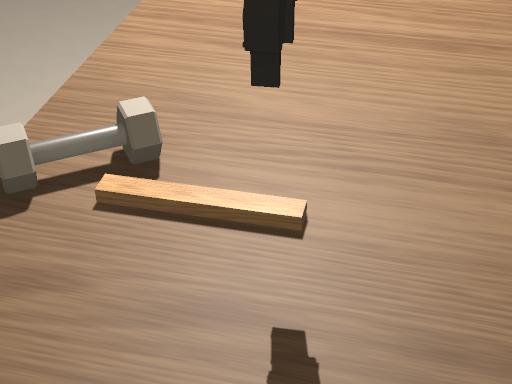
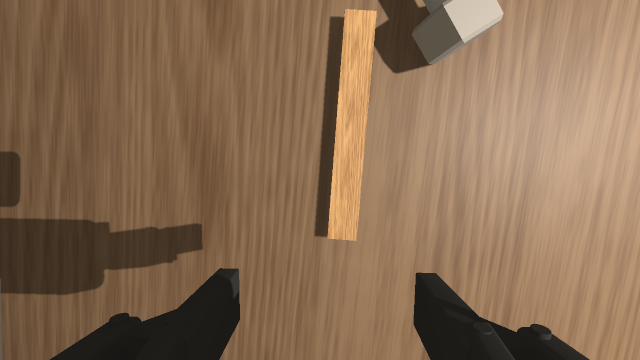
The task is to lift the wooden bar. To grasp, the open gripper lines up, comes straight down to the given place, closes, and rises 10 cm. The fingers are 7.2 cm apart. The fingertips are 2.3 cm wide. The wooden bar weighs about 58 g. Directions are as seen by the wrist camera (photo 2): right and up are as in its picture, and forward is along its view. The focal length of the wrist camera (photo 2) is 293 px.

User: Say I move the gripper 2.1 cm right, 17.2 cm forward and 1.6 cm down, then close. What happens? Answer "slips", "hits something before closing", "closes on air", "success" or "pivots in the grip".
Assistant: success
